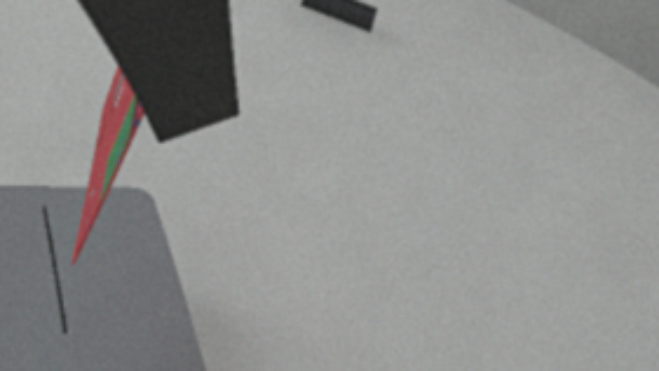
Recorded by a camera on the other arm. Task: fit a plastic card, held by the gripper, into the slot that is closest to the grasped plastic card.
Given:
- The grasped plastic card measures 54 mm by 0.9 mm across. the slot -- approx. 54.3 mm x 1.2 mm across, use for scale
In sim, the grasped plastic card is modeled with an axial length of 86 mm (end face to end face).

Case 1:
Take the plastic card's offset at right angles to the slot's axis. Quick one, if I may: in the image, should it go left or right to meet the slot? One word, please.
left

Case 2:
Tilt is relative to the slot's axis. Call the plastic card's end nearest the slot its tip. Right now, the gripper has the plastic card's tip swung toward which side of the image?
Left

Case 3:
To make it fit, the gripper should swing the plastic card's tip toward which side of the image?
Right

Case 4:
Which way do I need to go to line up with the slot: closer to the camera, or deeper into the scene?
Closer to the camera.

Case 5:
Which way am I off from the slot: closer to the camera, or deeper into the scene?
Deeper into the scene.

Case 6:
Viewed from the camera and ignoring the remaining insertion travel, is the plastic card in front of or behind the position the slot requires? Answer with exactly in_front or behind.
behind

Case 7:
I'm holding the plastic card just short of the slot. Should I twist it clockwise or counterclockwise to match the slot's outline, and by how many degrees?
Counterclockwise, 16.1 degrees.

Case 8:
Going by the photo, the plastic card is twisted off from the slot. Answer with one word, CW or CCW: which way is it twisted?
CW

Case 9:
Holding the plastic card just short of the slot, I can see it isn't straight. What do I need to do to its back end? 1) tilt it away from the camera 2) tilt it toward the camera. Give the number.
1

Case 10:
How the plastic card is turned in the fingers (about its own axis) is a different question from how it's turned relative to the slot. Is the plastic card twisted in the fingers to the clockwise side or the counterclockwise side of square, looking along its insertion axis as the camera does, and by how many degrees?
the clockwise side, 15.9 degrees

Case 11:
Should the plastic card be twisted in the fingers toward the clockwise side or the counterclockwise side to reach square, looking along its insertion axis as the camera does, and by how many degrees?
the counterclockwise side, 15.9 degrees
